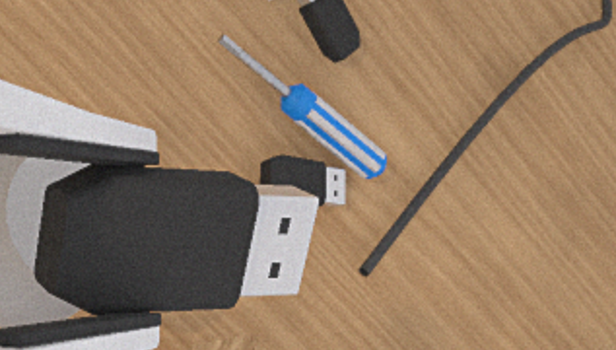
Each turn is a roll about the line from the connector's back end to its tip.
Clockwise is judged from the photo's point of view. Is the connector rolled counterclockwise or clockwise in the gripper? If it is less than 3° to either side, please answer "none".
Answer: Clockwise
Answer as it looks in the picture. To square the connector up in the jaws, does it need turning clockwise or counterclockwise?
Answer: Counterclockwise
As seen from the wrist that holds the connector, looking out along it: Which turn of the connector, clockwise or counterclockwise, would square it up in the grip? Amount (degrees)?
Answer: Counterclockwise, 19°
